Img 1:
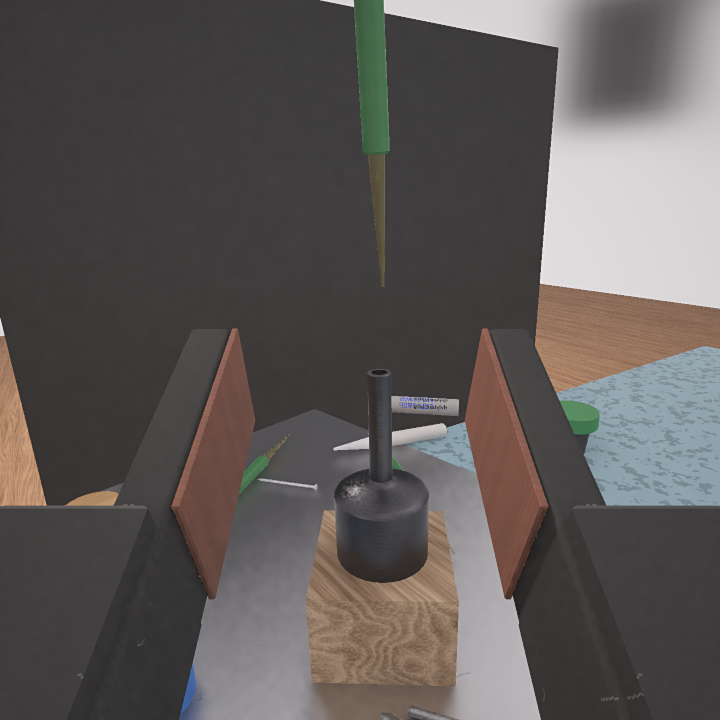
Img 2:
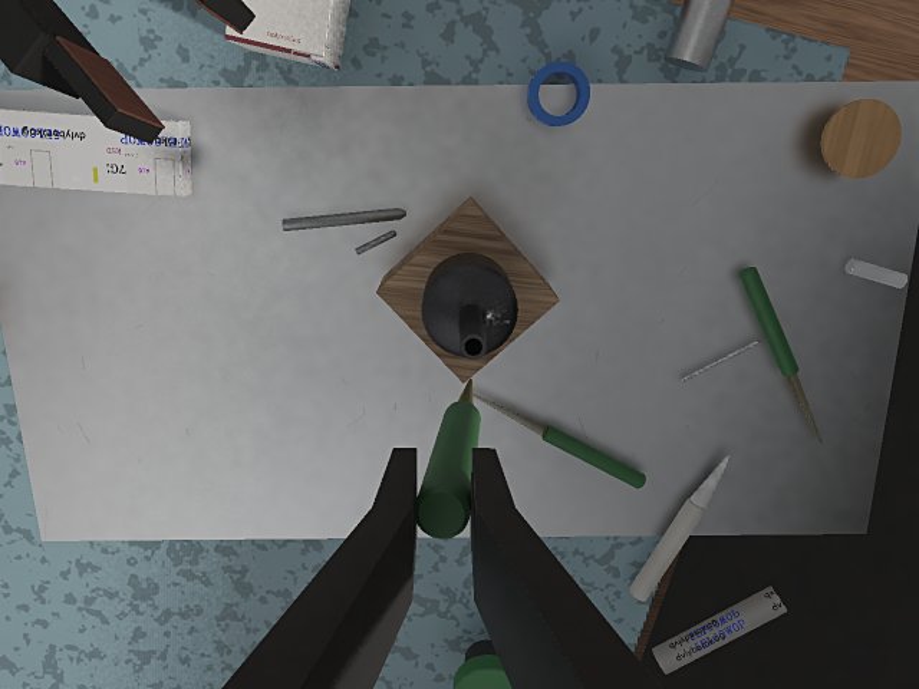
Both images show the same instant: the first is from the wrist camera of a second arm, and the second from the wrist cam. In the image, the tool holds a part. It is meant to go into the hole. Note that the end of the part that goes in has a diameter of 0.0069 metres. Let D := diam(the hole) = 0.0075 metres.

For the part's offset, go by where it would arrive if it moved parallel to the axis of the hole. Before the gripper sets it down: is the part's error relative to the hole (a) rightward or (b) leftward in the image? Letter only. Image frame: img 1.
a
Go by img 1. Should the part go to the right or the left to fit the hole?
It should go to the left.
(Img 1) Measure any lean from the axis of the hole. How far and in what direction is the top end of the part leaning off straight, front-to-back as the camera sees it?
8° toward the camera
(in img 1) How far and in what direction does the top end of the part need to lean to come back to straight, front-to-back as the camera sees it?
8° away from the camera
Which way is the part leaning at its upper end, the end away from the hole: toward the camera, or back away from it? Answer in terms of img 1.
Toward the camera
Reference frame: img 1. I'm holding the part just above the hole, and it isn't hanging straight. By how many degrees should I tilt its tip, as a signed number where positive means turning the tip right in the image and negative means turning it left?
-2°
